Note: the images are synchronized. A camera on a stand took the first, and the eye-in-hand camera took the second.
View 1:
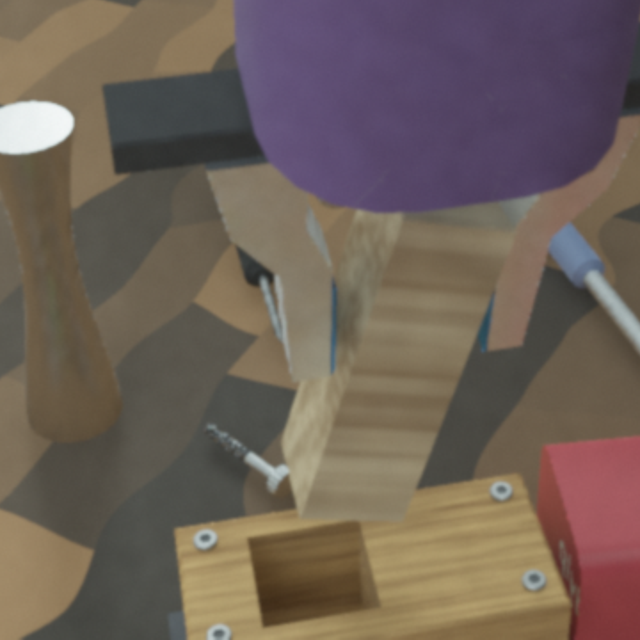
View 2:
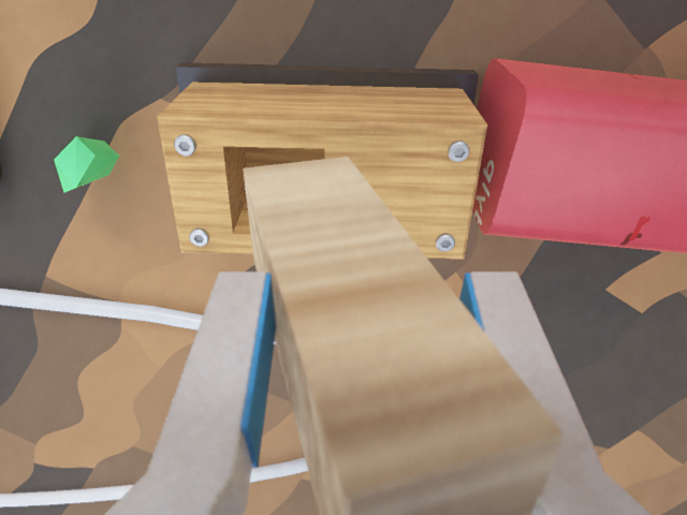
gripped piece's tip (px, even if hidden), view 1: (340, 483)
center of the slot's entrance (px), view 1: (312, 571)
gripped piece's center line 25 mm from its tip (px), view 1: (377, 379)
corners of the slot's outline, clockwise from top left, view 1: (246, 537), (358, 519), (381, 607), (262, 628)
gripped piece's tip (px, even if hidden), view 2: (298, 208)
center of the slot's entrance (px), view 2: (276, 193)
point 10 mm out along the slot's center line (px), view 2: (270, 214)
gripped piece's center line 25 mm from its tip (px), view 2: (332, 281)
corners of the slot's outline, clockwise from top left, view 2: (222, 146), (324, 148), (324, 236), (232, 234)
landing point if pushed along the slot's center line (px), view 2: (305, 173)
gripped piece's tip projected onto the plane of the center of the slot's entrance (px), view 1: (342, 545)
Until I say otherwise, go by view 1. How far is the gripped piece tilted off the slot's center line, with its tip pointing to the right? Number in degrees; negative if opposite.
-16
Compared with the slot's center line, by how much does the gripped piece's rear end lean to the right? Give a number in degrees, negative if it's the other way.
16
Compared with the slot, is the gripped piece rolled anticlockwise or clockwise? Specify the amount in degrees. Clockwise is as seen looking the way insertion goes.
anticlockwise, 1°
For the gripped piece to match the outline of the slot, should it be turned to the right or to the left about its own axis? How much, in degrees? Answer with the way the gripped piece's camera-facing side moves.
left, 1°
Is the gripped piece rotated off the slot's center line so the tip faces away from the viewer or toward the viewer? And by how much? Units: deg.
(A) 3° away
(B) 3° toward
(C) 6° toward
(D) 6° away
B
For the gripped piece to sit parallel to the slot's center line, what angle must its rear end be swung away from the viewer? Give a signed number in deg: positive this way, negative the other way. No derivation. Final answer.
-3
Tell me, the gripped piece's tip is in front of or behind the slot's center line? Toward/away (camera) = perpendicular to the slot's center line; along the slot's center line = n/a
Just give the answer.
behind
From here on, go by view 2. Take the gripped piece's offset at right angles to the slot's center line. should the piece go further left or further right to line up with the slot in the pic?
further left
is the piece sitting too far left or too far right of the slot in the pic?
too far right
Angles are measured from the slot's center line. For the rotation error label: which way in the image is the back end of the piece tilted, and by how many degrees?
Right, 16°
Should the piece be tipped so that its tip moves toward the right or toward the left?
Its tip should move toward the right.
